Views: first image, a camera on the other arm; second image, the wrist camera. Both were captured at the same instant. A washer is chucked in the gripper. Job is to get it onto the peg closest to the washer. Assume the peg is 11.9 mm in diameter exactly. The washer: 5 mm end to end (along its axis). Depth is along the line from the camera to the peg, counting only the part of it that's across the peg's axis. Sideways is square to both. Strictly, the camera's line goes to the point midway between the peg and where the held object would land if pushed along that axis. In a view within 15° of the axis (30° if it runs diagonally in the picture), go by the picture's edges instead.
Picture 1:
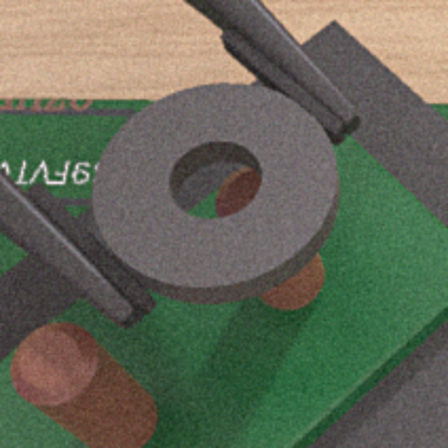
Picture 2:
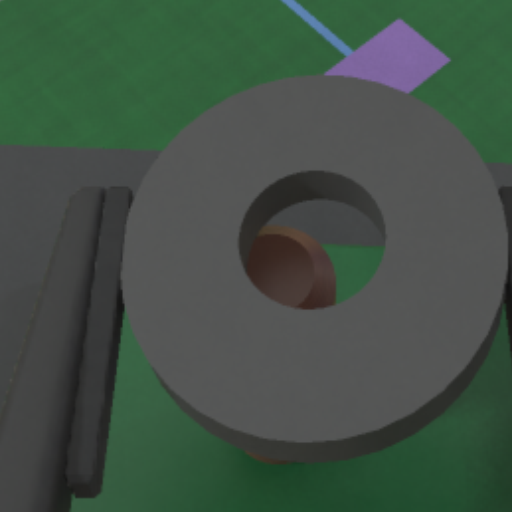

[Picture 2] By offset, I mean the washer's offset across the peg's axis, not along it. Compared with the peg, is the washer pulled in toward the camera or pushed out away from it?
Pulled in
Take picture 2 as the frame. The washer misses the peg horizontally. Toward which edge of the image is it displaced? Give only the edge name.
right
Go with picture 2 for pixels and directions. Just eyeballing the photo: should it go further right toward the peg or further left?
It should go further left.
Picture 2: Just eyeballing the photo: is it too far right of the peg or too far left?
It's too far right.
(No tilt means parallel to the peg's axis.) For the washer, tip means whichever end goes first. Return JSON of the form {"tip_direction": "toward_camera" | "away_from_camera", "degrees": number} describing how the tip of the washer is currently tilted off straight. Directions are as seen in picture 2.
{"tip_direction": "away_from_camera", "degrees": 2}
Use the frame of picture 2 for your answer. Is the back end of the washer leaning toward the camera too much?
Yes
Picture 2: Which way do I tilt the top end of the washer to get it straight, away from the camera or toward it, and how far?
Away from the camera, 2 degrees
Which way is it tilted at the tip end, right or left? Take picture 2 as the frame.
right
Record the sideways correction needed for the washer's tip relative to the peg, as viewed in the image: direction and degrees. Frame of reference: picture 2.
Left, 5°
